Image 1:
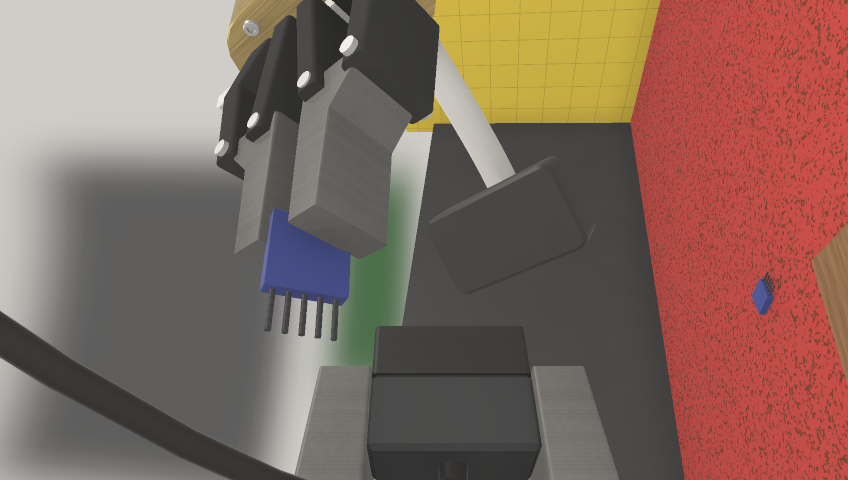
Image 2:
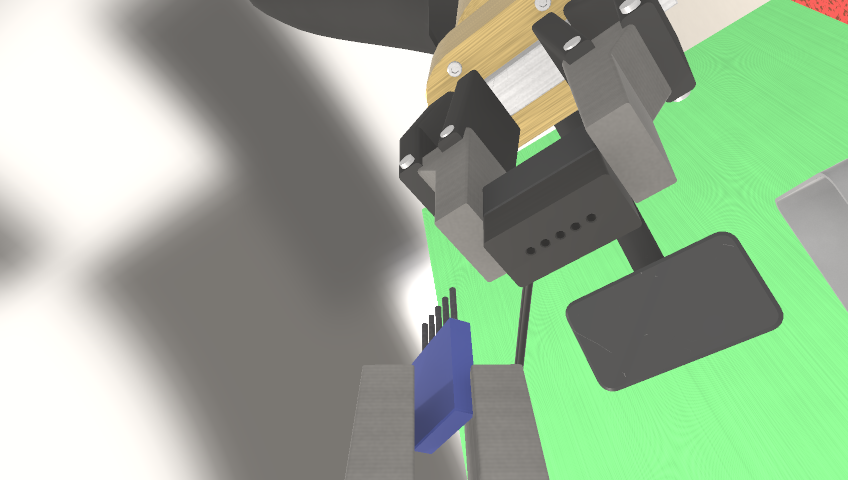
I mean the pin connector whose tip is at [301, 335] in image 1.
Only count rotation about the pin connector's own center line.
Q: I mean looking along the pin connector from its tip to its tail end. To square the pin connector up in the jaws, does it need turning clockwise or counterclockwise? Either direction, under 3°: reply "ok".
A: Clockwise

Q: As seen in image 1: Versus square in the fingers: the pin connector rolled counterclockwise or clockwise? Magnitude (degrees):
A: Counterclockwise, 24°
